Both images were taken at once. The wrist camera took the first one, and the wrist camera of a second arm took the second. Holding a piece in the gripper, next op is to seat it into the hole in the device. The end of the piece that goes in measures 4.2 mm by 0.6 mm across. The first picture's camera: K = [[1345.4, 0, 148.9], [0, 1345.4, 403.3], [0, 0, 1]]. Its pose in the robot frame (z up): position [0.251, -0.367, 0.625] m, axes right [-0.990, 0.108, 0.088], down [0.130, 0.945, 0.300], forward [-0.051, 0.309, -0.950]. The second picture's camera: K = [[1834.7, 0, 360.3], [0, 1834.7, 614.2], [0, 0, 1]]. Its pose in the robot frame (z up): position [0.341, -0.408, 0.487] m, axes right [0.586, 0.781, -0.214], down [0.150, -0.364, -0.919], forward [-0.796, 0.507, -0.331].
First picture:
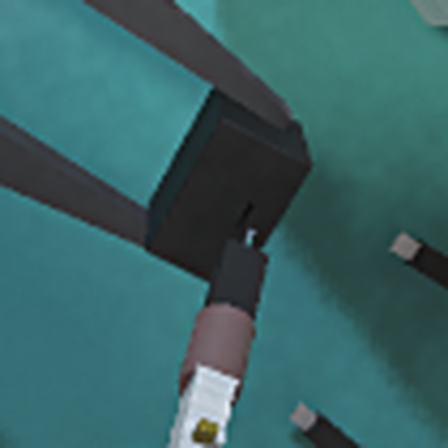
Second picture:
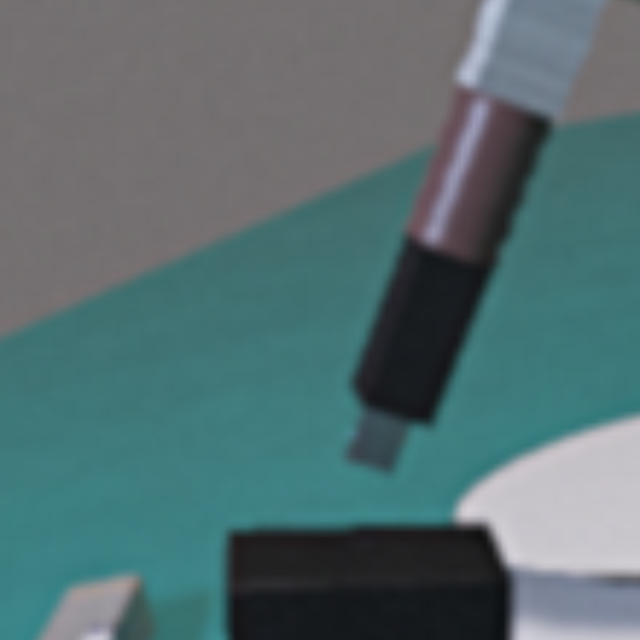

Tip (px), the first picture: (247, 238)
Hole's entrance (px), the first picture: (245, 216)
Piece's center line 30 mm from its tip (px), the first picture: (207, 395)
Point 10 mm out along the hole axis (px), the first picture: (248, 241)
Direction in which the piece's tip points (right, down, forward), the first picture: [0.21, -0.70, 0.68]
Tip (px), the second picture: (367, 466)
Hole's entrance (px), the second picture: (357, 541)
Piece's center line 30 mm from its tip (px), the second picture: (512, 90)
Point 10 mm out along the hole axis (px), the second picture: (355, 416)
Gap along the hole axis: 5.9 mm
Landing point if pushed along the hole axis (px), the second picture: (368, 538)
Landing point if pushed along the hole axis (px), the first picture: (245, 223)
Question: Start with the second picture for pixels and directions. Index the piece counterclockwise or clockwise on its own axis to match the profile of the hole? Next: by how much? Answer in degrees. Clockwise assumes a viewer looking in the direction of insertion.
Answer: Hard to tell from this view: probably between 29° clockwise and 5° counterclockwise. A closer look or another angle would help.
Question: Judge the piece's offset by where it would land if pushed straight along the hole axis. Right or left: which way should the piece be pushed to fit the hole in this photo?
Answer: It should be pushed to the left.
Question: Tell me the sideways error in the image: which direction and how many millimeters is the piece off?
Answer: Right, 0.8 mm
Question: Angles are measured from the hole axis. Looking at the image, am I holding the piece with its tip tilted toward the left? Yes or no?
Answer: Yes
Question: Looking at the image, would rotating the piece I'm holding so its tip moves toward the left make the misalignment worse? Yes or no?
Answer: Yes
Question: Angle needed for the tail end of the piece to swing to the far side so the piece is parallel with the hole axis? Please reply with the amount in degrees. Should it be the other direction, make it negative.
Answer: 0
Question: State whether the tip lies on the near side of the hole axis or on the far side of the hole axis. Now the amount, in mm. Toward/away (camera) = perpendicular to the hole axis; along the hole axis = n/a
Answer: Far side, 0.6 mm
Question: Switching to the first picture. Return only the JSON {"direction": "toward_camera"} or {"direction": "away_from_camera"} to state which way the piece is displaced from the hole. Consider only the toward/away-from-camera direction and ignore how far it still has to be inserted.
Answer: {"direction": "away_from_camera"}
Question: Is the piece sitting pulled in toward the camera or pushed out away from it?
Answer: Pushed out away from the camera, 1.0 mm.
